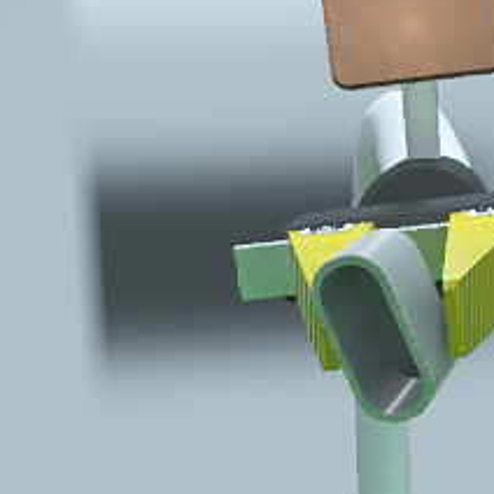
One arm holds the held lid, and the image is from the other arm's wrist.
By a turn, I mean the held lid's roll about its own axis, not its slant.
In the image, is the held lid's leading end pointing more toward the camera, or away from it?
Toward
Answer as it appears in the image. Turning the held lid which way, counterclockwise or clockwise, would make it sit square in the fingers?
Clockwise
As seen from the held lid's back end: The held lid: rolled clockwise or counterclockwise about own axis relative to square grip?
Clockwise
